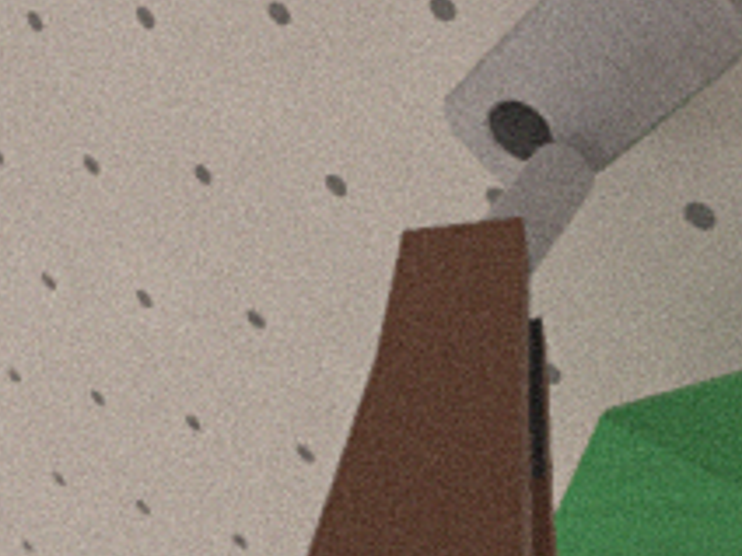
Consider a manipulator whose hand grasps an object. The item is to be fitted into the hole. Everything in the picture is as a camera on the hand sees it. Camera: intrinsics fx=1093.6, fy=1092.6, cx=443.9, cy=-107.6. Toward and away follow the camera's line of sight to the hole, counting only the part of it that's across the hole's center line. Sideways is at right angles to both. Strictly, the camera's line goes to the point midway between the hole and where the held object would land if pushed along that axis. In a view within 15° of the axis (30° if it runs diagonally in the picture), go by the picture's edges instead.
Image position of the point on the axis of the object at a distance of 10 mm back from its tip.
[537, 206]
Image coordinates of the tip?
[564, 171]
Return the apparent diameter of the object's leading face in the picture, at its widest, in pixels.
66
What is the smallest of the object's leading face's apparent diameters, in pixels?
48
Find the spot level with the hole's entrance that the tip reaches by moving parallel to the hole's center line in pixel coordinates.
[564, 170]
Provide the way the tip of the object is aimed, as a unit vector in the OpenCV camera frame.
[0.49, -0.33, 0.81]
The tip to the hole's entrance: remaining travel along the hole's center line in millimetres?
0.3 mm
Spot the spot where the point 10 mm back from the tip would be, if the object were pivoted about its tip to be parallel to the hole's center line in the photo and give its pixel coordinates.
[536, 207]
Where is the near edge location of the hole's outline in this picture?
[534, 112]
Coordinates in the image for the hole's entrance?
[519, 133]
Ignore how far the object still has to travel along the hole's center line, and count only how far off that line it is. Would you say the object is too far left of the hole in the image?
No
